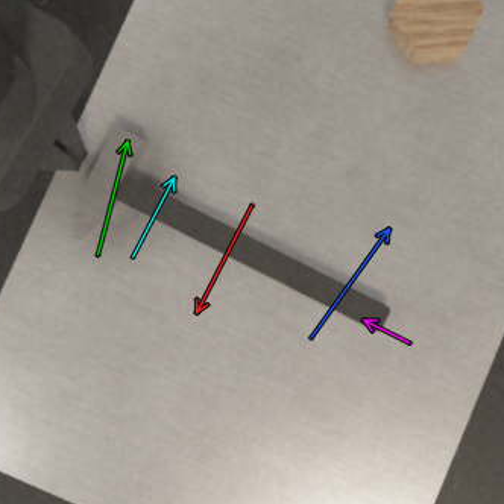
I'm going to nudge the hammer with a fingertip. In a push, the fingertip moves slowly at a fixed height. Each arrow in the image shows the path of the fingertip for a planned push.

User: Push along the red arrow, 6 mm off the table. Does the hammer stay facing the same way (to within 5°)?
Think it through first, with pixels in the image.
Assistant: The push goes from (252, 205) to (196, 312).
In the image, it goes mostly down.
The center of mass is at (130, 187).
The push's line passes right of the center of mass.
Pushing down, right of the center of mass, turns it clockwise.
Answer: No.
